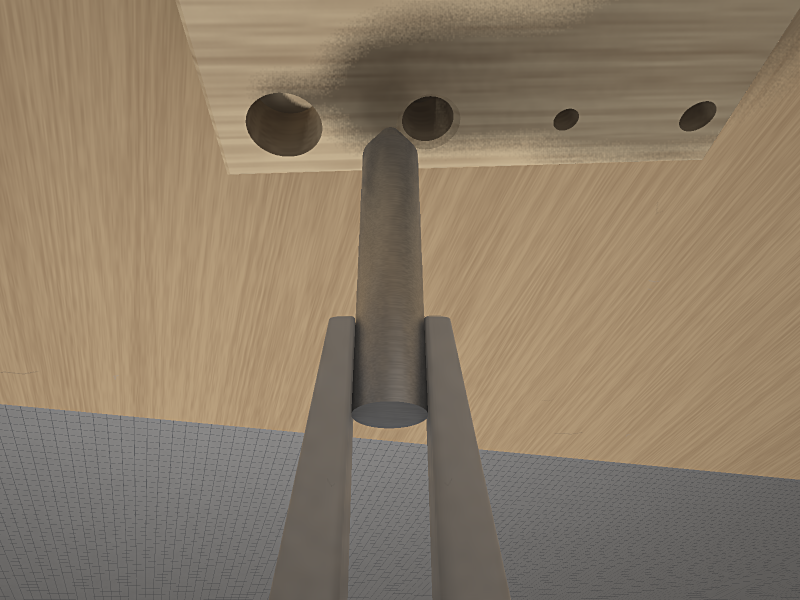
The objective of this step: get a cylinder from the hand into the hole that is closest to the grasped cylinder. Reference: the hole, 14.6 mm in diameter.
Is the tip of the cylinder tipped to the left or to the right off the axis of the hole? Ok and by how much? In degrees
5° right

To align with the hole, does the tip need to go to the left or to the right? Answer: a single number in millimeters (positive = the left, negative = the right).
-10.7

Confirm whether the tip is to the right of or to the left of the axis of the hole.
Left

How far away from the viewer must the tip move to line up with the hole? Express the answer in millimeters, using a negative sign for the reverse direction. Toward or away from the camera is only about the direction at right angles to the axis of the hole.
3.8

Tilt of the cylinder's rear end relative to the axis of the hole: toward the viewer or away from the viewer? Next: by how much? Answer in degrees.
2° away

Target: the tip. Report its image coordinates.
(390, 135)

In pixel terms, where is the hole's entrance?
(428, 123)

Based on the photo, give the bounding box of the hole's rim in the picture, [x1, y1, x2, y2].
[402, 99, 454, 144]

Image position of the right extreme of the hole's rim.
(454, 118)

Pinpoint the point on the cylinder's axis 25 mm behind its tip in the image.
(390, 204)

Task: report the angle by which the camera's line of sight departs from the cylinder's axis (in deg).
40

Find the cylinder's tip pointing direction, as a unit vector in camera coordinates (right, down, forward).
[-0.01, -0.84, 0.54]

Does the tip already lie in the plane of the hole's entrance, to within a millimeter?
No

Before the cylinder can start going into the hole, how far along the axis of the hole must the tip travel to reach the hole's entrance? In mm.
7.0 mm

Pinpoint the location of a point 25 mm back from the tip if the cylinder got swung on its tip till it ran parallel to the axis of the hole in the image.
(398, 201)

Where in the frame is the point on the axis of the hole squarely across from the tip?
(431, 139)

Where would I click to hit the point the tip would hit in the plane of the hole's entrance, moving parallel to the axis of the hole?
(388, 118)
